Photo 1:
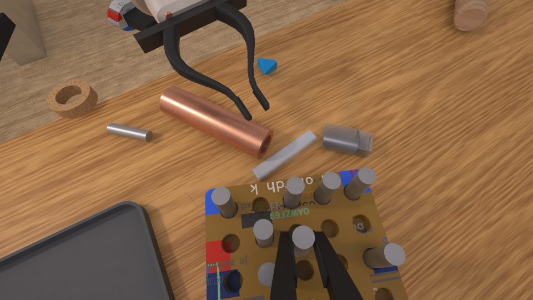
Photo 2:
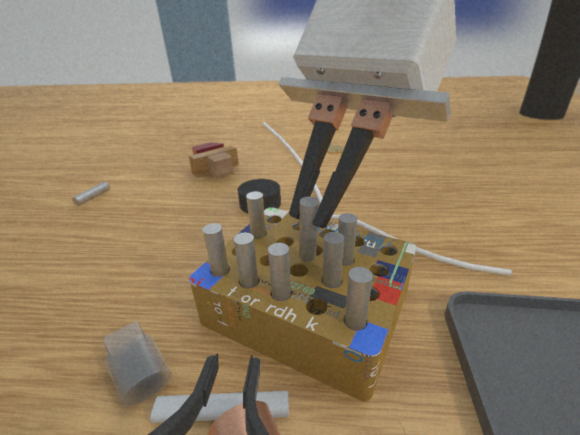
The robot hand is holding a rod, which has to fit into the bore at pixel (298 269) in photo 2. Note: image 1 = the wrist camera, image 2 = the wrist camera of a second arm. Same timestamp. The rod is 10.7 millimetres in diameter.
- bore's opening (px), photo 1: (297, 233)
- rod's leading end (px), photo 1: (299, 248)
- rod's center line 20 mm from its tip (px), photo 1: (301, 243)
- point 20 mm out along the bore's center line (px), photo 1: (300, 227)
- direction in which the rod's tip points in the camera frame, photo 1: [0.05, 0.49, 0.87]
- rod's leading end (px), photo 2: (307, 255)
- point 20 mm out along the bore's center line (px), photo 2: (298, 243)
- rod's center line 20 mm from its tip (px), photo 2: (308, 230)
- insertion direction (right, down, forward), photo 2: [0.03, 0.85, 0.53]
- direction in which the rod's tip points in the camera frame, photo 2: [0.00, 0.82, 0.57]
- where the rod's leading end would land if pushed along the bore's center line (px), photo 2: (307, 260)
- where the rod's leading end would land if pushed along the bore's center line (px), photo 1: (298, 249)

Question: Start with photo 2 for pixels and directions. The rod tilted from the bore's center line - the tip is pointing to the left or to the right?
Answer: left

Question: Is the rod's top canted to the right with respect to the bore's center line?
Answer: yes

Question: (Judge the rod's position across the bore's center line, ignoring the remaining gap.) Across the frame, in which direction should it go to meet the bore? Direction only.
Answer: left

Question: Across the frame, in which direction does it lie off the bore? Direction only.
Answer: right

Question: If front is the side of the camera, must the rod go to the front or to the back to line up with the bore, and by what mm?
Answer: To the front, 8 mm.

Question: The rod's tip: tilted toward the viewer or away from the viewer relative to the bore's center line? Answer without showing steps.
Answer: away
